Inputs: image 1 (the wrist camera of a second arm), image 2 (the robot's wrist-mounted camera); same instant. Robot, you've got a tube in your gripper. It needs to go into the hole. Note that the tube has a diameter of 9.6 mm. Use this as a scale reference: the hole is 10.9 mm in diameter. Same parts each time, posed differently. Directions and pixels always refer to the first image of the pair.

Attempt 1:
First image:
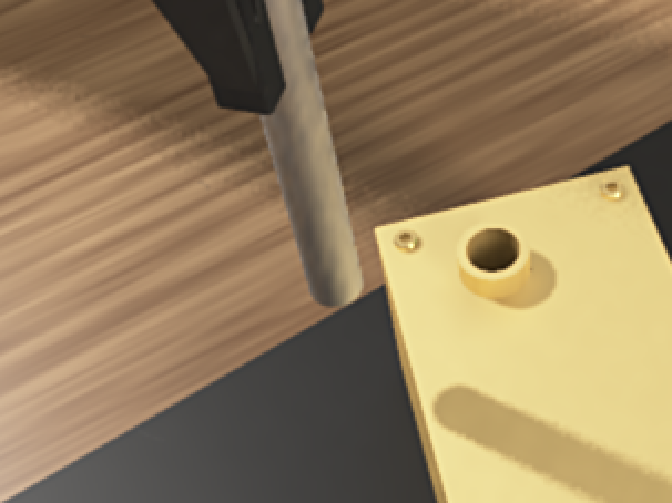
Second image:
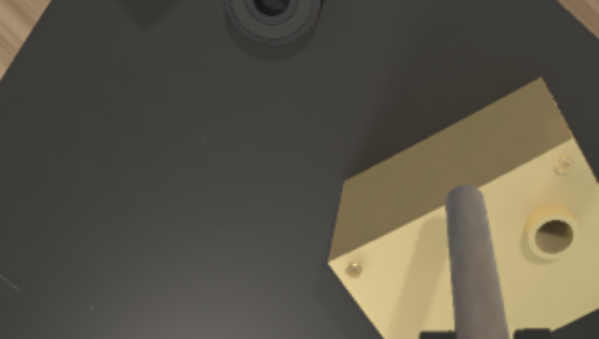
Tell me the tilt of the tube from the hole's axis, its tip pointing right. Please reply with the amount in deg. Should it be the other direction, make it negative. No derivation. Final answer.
0.0
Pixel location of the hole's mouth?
(493, 249)
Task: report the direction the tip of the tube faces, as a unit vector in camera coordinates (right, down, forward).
[0.03, 0.64, 0.77]

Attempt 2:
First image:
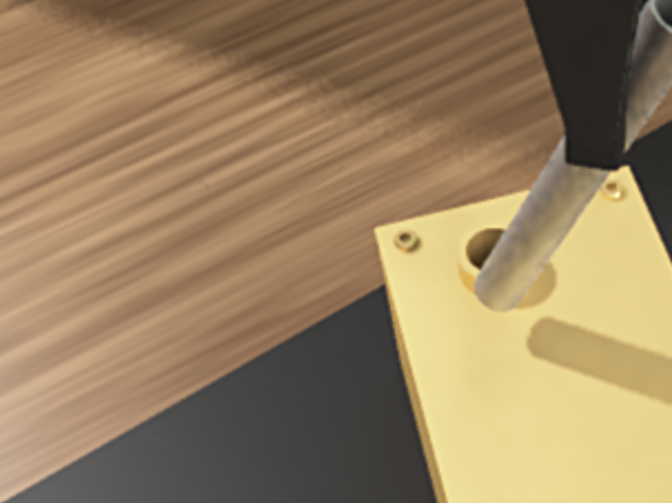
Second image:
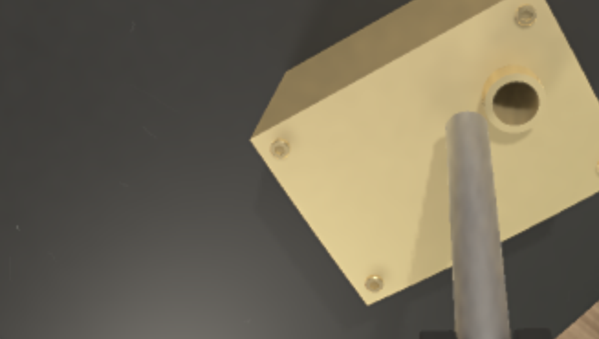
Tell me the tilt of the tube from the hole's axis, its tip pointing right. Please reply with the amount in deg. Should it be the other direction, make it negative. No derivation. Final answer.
-20.0
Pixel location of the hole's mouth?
(493, 249)
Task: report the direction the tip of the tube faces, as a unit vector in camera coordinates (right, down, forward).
[-0.32, 0.54, 0.78]

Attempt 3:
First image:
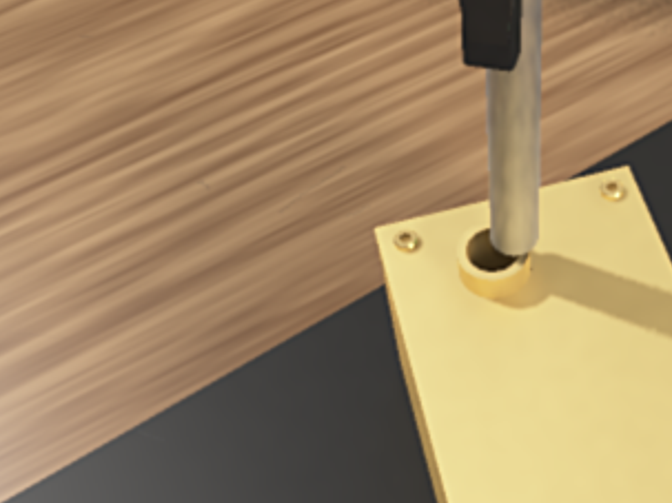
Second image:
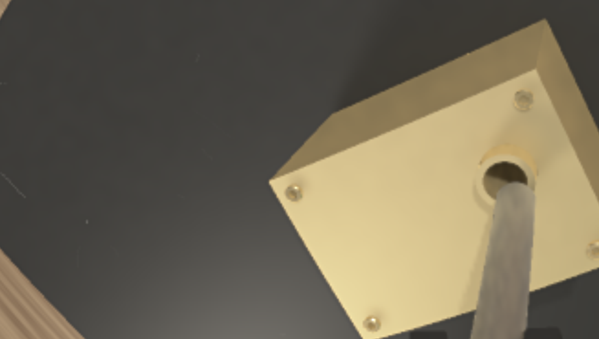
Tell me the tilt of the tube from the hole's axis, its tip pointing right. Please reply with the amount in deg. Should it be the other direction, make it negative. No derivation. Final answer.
-1.9
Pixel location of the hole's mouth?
(493, 249)
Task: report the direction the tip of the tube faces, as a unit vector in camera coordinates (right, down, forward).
[0.00, 0.66, 0.75]

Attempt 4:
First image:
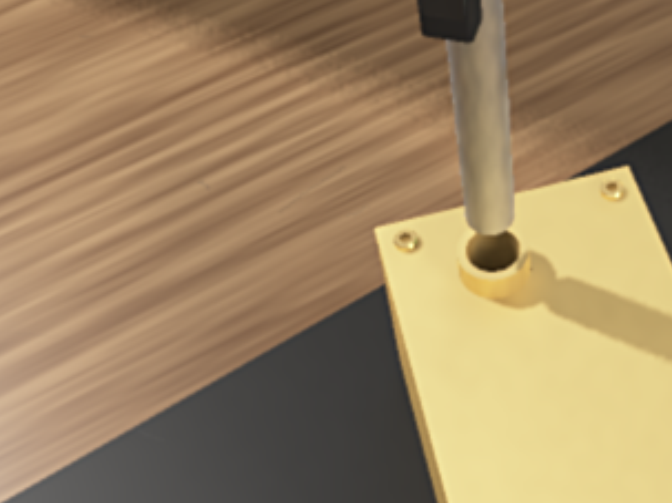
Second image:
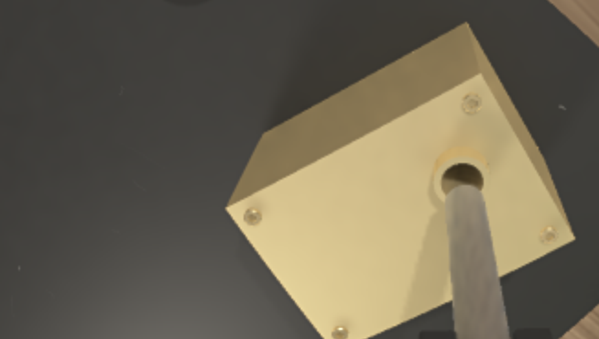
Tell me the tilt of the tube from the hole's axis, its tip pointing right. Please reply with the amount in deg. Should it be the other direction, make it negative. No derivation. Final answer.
0.0
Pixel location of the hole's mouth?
(493, 249)
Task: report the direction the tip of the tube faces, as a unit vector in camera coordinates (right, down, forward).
[0.03, 0.64, 0.77]
